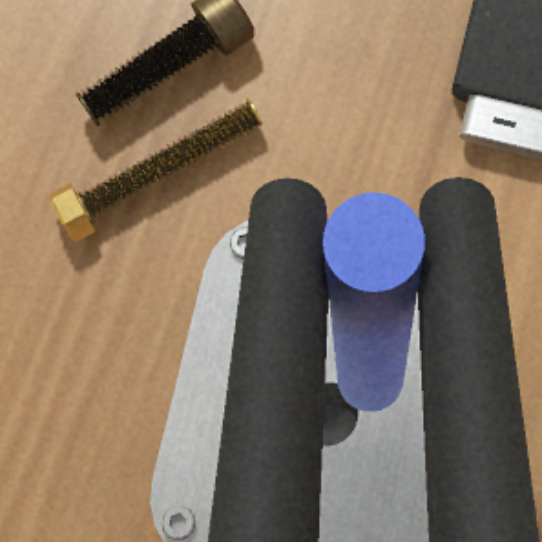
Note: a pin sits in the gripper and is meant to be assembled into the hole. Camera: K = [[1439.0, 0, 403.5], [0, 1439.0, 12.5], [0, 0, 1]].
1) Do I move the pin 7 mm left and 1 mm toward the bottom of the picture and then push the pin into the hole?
Yes. It's already straight, so go ahead.

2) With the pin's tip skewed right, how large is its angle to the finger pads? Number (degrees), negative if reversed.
0

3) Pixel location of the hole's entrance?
(327, 413)

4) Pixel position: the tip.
(370, 377)

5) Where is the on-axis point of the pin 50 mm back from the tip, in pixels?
(372, 293)

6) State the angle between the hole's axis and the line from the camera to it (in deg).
7 deg

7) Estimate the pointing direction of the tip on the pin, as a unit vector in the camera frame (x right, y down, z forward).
[-0.03, 0.40, 0.92]

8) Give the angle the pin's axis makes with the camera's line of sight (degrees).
9 deg

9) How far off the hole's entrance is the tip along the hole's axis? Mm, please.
Can't tell exactly when looking along the axis: probably 18 to 41 mm. A side view would settle it.

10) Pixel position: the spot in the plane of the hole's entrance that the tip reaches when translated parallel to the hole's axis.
(371, 409)
